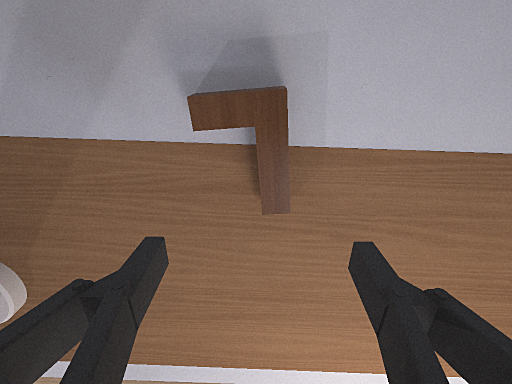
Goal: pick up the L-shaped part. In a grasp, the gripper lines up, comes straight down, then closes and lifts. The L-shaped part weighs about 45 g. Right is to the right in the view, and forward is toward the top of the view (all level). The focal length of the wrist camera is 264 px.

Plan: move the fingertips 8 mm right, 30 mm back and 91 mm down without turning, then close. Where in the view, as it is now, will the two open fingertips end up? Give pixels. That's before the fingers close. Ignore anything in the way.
(216, 210) and (322, 212)

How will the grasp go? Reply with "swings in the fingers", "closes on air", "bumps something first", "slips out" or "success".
success

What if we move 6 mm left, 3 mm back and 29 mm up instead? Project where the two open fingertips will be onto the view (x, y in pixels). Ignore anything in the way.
(128, 304) and (355, 310)
